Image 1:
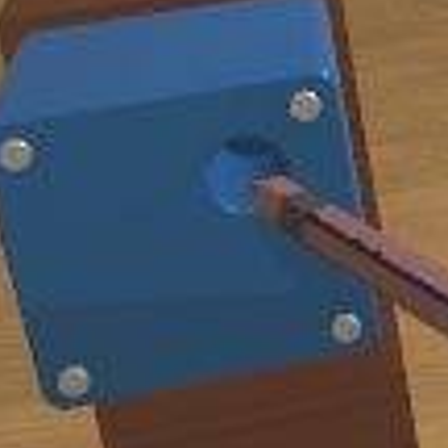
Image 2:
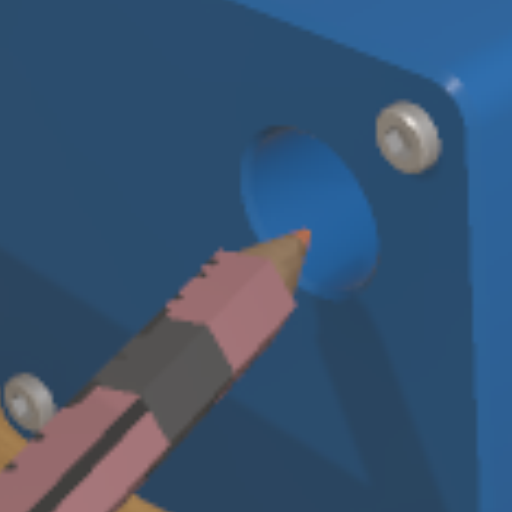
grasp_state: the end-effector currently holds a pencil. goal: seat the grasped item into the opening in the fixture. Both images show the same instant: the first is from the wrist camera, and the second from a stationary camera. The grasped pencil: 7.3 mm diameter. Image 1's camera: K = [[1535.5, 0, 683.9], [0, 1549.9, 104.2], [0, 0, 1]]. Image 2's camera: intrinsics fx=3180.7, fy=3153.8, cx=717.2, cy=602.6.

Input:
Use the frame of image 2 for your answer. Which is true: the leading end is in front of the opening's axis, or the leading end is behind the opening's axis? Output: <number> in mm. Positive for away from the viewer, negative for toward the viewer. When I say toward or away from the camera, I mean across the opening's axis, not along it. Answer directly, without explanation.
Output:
1.0
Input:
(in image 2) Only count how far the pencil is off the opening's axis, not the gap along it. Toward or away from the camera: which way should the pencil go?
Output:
Toward the camera
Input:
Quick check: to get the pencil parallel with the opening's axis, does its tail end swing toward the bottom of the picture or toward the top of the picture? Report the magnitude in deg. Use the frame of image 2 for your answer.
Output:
up, 9°
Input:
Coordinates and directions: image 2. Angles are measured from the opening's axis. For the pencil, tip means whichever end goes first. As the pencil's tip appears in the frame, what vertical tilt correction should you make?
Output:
Tip tilted down
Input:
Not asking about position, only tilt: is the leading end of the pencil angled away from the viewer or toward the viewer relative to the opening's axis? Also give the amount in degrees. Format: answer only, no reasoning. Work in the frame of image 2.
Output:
away, 20°
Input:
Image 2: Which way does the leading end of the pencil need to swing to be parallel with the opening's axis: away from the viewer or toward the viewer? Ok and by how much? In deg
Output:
toward, 20°
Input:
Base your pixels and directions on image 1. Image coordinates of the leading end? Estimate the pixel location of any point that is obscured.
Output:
(250, 184)
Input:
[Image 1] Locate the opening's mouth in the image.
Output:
(248, 175)
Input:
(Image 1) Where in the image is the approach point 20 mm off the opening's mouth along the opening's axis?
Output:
(247, 225)
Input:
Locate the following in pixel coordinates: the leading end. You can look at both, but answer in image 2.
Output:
(306, 233)
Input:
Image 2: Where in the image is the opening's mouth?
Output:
(308, 214)
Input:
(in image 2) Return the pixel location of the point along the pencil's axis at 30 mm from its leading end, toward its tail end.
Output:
(121, 427)
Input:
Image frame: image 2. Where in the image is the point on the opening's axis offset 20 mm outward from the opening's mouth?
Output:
(99, 329)
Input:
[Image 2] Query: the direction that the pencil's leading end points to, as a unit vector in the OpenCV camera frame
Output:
[0.28, -0.51, 0.81]
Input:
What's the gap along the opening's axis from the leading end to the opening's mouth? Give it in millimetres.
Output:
0.3 mm
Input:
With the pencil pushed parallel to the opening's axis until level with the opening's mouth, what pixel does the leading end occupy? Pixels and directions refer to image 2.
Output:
(309, 231)
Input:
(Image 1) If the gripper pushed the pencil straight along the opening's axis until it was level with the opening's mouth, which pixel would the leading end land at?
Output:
(250, 183)
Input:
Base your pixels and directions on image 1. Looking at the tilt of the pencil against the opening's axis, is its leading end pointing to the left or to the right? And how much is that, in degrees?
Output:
left, 20°
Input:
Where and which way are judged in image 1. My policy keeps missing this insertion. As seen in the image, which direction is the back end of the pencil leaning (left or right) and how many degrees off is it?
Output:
Right, 20 degrees
